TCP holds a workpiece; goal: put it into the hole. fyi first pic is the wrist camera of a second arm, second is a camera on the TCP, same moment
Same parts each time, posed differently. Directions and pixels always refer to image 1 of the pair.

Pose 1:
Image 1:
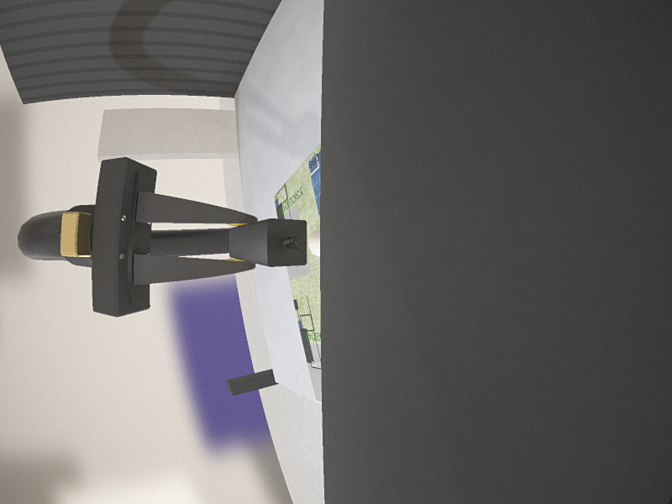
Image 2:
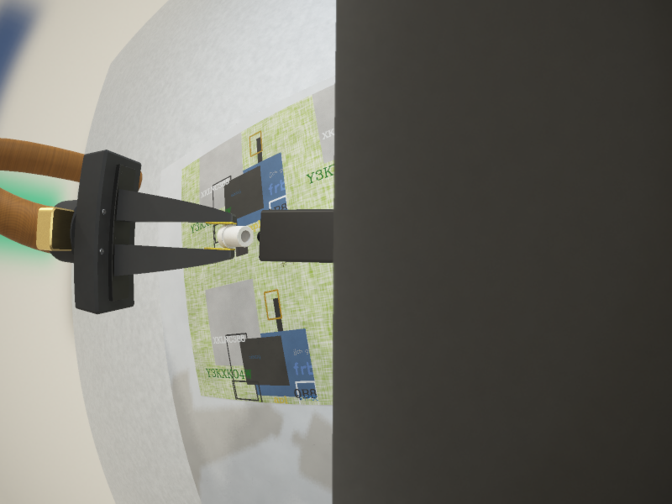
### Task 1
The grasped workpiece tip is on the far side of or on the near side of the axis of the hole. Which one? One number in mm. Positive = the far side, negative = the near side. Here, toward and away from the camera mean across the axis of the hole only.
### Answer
0.0
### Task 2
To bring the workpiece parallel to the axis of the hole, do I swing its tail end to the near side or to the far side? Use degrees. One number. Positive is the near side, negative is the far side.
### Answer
0.0
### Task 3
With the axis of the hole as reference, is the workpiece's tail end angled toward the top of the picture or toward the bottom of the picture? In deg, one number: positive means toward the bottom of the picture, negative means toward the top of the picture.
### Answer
0.0
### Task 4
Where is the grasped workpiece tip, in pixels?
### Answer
[302, 242]
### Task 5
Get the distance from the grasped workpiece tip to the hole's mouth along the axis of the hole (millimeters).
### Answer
16.8 mm

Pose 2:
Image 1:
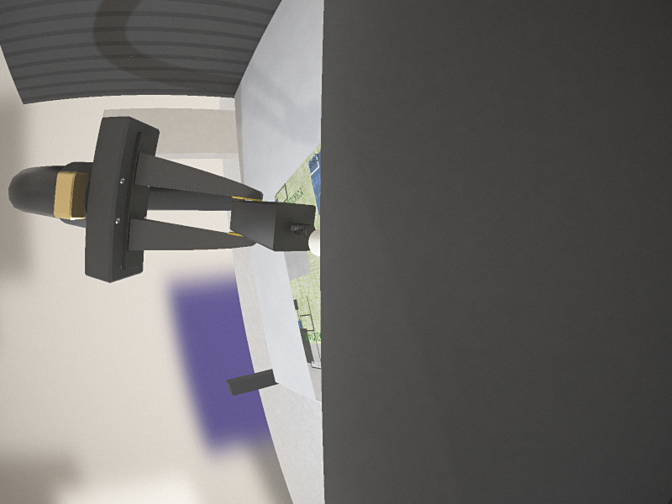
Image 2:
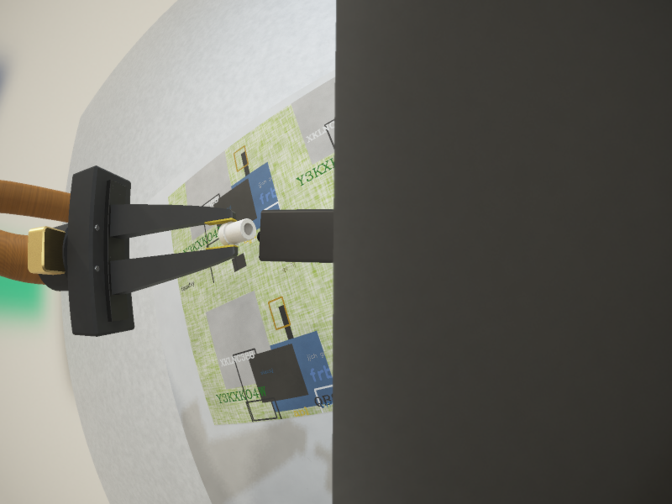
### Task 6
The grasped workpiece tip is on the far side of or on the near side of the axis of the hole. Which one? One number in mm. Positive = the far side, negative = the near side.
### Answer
2.0
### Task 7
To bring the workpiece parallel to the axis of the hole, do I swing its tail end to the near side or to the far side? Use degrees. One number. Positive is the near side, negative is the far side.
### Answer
-2.1
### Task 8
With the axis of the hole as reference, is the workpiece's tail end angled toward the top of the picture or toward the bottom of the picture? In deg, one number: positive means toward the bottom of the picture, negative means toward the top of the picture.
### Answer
-10.0
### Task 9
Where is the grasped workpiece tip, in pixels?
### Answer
[311, 231]
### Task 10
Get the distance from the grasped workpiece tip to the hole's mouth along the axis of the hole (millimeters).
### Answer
10.2 mm
